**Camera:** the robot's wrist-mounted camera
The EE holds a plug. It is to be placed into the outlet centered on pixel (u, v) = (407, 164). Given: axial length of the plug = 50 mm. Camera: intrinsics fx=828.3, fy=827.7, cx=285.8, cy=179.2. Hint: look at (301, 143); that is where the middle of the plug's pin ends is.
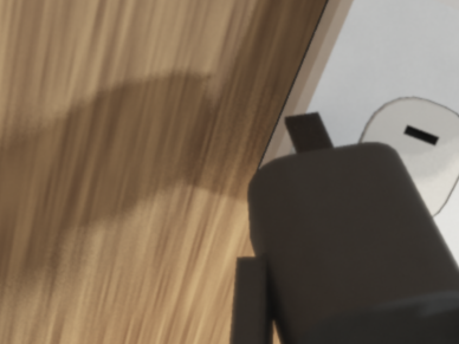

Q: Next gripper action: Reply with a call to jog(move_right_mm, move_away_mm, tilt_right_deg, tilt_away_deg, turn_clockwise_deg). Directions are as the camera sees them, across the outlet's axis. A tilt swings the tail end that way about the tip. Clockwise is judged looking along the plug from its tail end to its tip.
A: jog(19.1, 9.5, -10, -21, 25)

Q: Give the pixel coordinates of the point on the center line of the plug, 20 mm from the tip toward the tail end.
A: (330, 215)

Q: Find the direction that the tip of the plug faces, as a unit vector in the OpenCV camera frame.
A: [-0.23, -0.64, 0.73]

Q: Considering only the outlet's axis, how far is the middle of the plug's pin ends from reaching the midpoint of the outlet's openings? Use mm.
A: 4.1 mm

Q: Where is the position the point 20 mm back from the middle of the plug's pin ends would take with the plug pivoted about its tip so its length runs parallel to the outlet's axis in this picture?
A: (301, 185)

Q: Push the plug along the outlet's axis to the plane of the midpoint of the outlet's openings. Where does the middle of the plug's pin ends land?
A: (301, 136)
